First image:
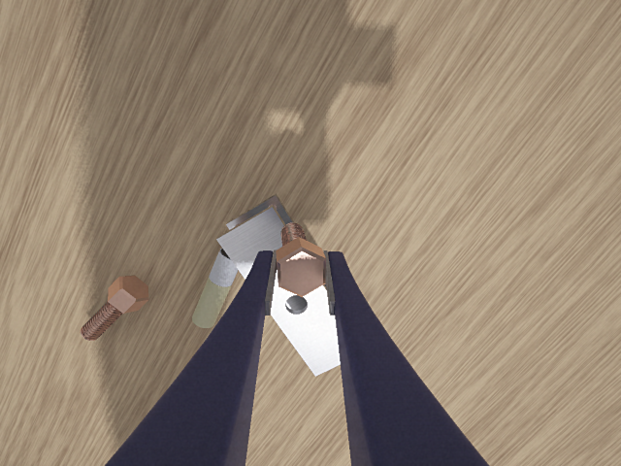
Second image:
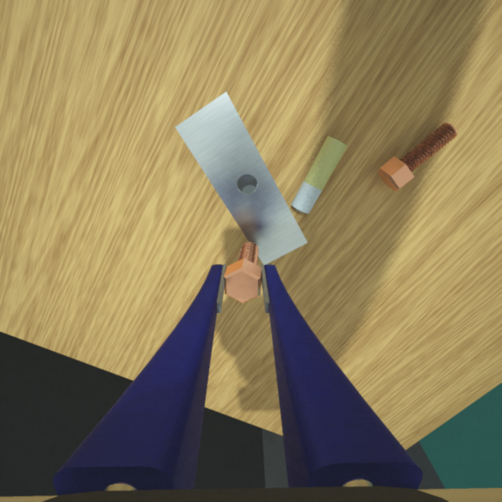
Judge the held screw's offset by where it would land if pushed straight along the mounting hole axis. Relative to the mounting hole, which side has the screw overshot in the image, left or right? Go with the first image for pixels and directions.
Left
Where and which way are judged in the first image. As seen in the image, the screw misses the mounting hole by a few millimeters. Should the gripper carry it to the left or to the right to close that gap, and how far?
To the right, 4 mm
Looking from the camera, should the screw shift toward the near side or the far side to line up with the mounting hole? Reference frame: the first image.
Far side
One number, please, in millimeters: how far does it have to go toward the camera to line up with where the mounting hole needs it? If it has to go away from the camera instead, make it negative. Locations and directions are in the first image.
-42 mm
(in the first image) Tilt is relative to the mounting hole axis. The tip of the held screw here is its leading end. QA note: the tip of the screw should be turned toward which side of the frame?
Right
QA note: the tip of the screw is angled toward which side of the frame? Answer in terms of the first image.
Left
